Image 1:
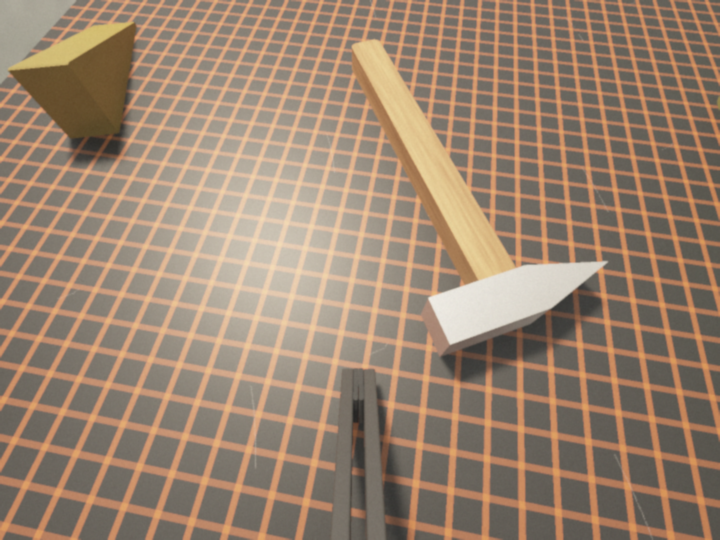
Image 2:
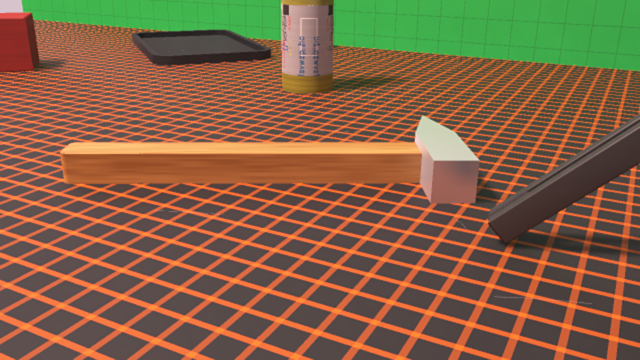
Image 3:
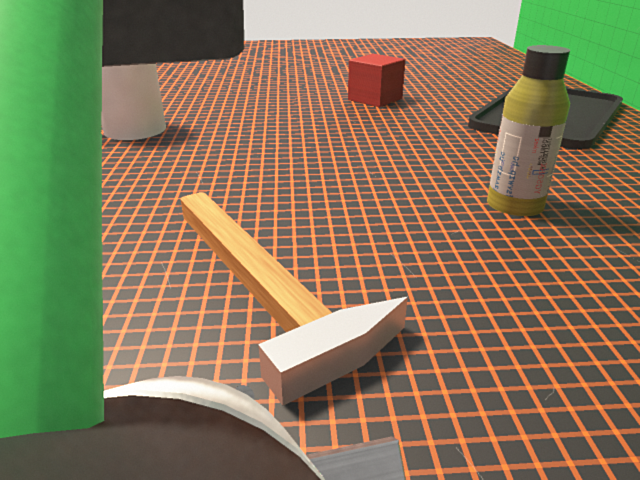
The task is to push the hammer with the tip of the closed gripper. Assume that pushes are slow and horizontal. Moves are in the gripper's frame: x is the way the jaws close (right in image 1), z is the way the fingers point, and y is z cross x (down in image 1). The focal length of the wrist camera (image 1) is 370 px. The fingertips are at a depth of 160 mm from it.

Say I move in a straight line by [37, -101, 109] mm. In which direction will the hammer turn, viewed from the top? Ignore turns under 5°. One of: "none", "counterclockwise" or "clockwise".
clockwise

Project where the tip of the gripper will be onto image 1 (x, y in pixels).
[419, 129]

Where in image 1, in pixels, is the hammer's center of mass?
[488, 280]
